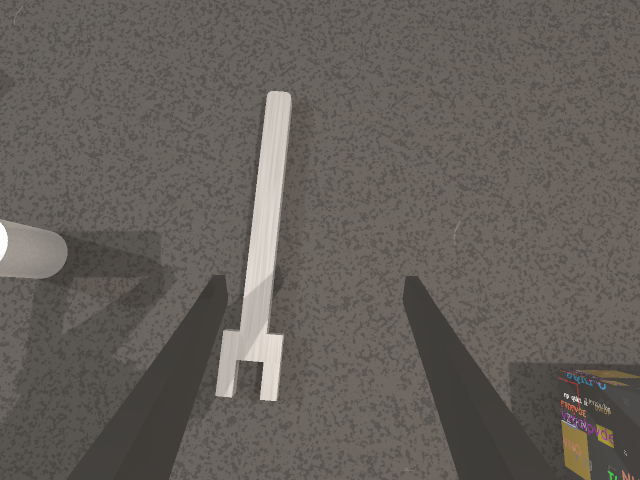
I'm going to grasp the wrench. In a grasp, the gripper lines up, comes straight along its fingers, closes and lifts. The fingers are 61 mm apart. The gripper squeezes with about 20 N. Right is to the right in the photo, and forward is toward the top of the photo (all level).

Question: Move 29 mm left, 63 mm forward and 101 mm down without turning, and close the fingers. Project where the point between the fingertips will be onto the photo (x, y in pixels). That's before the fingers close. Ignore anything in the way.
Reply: [271, 193]

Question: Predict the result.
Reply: It's held firmly, and lifts cleanly.

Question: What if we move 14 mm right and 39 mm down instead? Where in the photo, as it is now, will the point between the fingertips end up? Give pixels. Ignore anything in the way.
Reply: [346, 288]

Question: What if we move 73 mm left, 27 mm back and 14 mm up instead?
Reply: [60, 380]
